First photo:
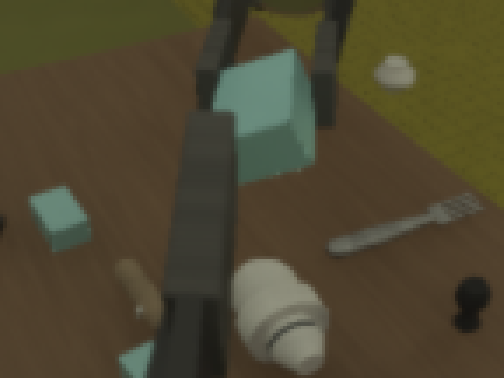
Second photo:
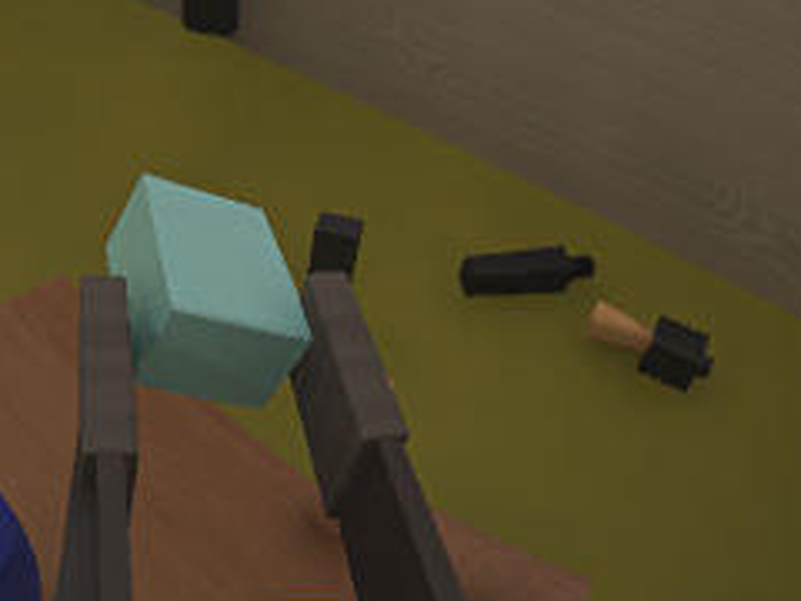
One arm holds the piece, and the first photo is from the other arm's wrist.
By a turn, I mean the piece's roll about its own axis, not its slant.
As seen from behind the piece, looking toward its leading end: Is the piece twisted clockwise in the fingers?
yes
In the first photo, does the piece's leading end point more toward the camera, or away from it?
toward
